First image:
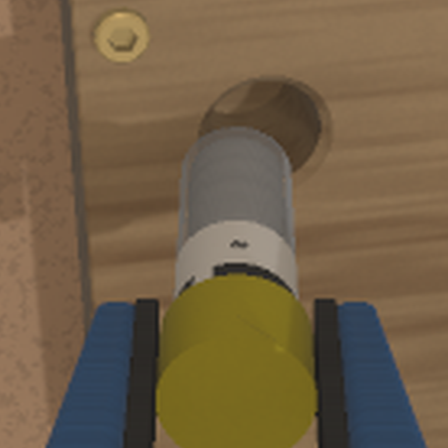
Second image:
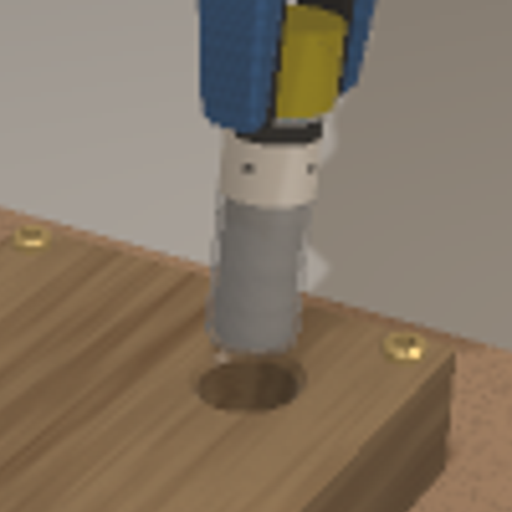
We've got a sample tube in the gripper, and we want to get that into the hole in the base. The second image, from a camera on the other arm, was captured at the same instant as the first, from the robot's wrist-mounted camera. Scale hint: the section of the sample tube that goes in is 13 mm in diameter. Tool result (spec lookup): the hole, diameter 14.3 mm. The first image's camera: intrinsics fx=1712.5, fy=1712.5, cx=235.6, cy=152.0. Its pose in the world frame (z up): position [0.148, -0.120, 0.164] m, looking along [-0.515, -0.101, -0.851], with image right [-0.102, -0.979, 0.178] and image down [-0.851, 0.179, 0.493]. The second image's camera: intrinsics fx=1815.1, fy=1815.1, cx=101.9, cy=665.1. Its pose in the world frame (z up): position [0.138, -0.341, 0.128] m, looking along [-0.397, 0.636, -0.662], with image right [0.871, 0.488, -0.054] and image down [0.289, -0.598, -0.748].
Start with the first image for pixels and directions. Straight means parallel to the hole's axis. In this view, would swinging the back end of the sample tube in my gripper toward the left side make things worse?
Yes
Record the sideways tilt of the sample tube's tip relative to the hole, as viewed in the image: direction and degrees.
Right, 10°
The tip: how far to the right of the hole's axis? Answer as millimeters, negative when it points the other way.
-5
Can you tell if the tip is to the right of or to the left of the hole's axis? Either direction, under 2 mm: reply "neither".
Left
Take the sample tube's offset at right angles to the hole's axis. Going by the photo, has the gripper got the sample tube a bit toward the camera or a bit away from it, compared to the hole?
A bit away from the camera, 1 mm.
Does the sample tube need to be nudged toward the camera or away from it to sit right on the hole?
Toward it
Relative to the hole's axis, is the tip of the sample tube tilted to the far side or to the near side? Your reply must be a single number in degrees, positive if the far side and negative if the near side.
3
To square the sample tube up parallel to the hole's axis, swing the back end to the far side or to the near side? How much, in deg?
Far side, 3 degrees
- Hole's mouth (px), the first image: (265, 137)
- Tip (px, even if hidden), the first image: (236, 170)
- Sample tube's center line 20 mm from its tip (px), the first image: (236, 263)
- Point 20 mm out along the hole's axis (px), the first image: (300, 225)
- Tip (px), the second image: (250, 340)
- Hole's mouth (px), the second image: (247, 379)
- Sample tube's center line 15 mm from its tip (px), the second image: (261, 237)
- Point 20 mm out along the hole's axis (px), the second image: (247, 251)
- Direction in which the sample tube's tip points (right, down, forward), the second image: [-0.05, 0.83, 0.55]
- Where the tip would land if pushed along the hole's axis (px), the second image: (250, 361)
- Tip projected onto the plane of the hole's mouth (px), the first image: (230, 156)
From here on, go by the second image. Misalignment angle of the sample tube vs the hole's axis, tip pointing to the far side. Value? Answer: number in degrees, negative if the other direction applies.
-9
